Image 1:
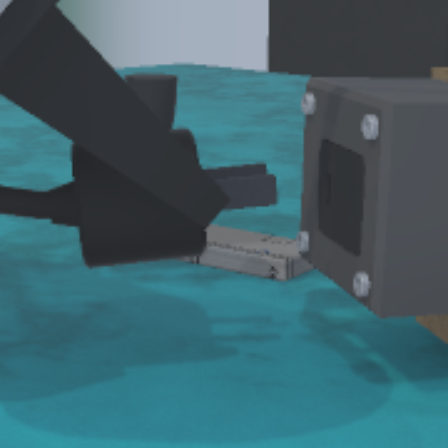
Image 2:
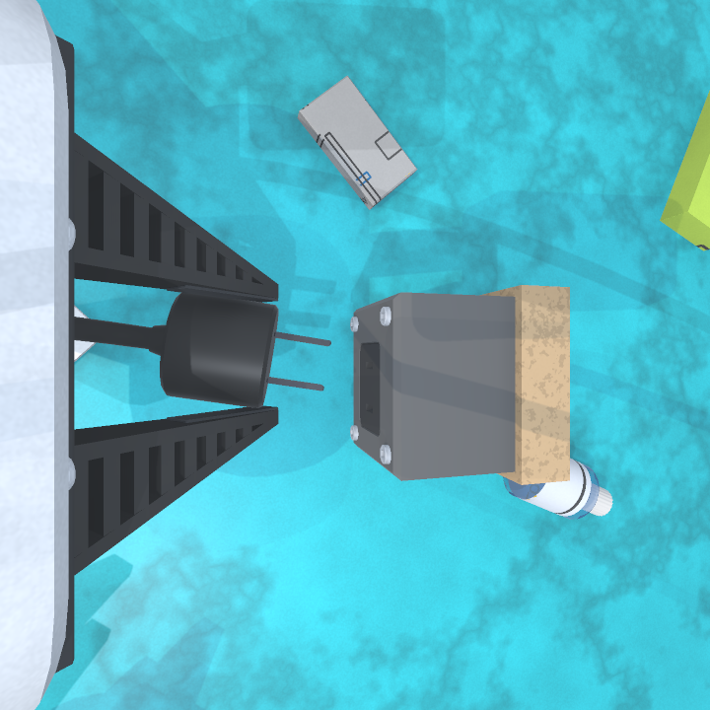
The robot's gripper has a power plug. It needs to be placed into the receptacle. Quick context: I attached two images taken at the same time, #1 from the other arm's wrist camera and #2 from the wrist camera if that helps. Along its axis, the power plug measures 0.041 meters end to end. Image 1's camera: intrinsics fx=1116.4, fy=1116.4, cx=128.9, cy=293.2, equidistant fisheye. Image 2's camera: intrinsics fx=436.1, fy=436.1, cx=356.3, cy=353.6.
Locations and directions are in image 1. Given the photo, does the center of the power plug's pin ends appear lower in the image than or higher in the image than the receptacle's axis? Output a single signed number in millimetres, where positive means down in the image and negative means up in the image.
-3.1

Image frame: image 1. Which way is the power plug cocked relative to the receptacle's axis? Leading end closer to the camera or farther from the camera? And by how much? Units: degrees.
10.2° closer

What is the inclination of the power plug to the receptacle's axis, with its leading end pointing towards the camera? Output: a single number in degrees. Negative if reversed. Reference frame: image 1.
10.2
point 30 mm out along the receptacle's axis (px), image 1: (202, 199)
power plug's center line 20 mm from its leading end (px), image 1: (178, 192)
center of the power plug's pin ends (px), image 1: (271, 183)
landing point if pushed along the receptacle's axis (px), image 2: (370, 365)
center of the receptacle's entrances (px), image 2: (369, 386)

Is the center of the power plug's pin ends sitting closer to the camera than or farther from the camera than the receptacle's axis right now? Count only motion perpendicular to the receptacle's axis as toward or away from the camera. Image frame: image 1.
farther

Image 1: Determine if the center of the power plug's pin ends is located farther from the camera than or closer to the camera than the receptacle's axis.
farther
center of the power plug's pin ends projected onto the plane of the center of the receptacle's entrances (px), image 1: (329, 181)
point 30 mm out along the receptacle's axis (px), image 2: (265, 389)
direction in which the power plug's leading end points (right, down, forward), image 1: [0.99, -0.11, 0.00]
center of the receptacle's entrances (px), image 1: (339, 196)
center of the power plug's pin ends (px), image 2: (326, 365)
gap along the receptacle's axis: 13.1 mm

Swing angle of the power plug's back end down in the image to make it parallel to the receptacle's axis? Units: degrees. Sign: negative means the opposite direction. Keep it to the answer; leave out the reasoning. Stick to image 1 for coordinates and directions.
-4.3
